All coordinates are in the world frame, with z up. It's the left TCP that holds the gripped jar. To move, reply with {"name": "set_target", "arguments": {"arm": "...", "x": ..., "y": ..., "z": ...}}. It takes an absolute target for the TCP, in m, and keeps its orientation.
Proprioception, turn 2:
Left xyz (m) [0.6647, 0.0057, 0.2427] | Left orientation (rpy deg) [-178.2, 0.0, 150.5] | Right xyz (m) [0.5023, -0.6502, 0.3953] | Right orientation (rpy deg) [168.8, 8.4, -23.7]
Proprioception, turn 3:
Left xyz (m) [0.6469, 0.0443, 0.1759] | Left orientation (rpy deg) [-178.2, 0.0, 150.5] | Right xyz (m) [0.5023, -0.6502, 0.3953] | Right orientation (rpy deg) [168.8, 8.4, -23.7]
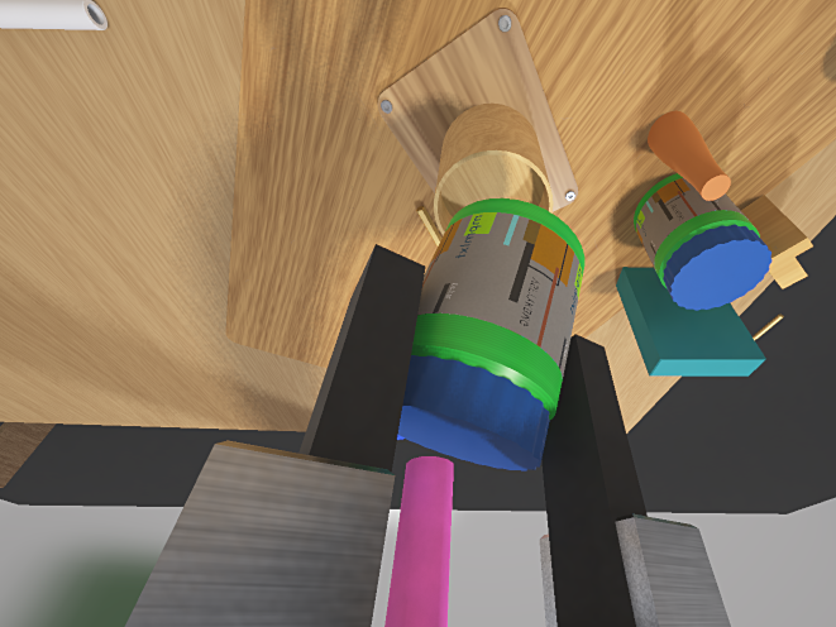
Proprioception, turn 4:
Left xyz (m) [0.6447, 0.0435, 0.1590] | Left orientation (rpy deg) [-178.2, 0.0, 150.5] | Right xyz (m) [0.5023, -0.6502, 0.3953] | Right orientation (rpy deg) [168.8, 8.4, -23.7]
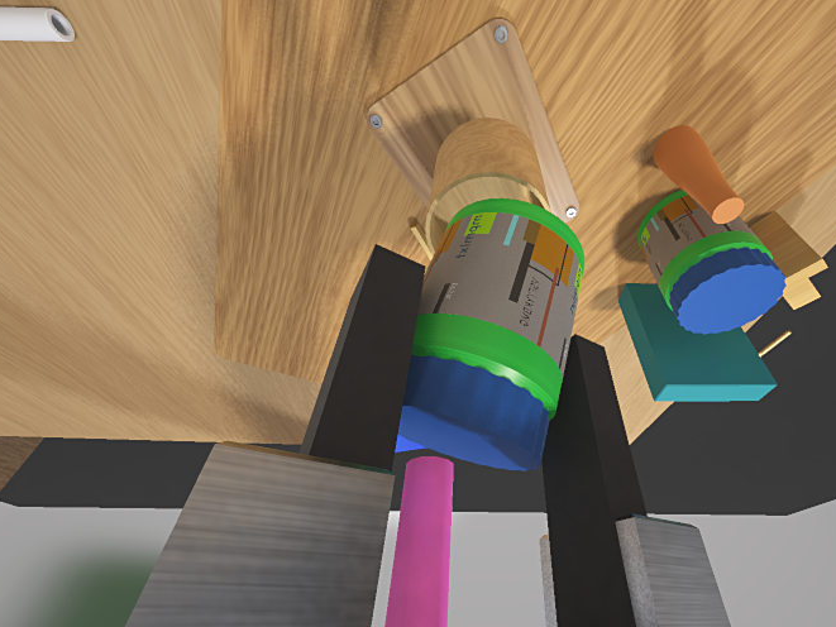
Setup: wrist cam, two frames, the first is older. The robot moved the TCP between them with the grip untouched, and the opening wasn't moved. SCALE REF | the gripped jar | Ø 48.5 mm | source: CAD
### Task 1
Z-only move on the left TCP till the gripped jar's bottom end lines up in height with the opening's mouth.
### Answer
{"name": "set_target", "arguments": {"arm": "left", "x": 0.6447, "y": 0.0435, "z": 0.1311}}

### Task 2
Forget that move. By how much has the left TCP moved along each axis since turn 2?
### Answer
[-0.0200, 0.0378, -0.0837]

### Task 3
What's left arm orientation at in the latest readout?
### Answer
[-178.2, 0.0, 150.5]
